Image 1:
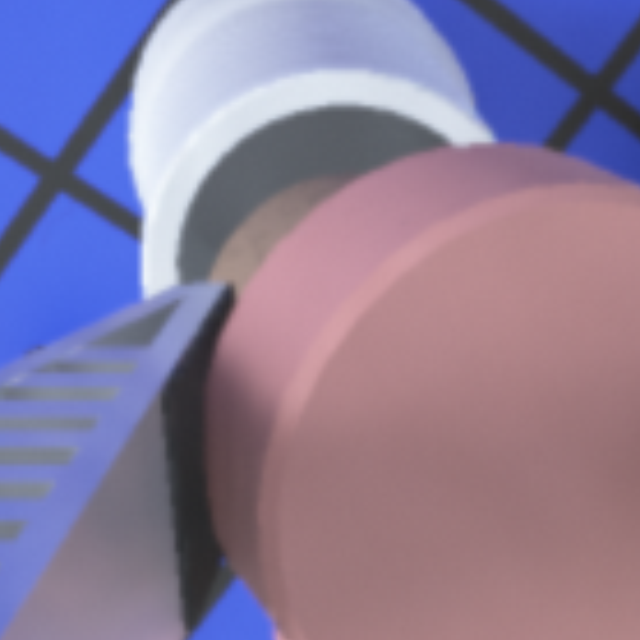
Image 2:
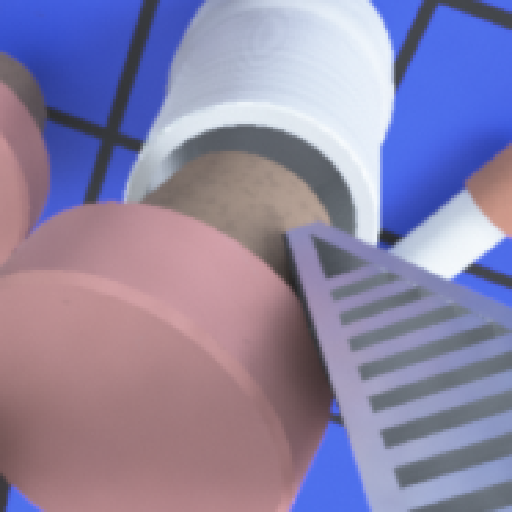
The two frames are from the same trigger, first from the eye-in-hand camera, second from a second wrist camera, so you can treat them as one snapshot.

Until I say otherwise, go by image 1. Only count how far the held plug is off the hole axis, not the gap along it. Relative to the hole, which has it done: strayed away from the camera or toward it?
away
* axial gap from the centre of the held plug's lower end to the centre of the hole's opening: 7.0 mm
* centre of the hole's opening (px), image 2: (247, 225)
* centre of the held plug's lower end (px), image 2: (245, 234)
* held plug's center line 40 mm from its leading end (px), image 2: (116, 421)
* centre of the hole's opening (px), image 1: (346, 269)
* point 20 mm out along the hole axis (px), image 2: (230, 296)
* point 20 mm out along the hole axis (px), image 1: (368, 339)

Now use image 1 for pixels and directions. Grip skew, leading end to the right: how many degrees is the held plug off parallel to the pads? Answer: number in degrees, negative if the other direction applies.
-28
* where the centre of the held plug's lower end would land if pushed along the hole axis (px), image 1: (334, 289)
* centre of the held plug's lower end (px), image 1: (341, 313)
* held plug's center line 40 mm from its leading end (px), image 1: (540, 472)

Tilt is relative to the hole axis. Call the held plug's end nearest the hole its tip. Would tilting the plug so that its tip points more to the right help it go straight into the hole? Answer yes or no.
yes
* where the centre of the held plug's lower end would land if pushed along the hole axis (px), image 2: (250, 211)

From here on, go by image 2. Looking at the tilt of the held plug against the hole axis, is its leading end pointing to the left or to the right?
right

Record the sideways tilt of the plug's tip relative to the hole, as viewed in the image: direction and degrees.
Right, 13°
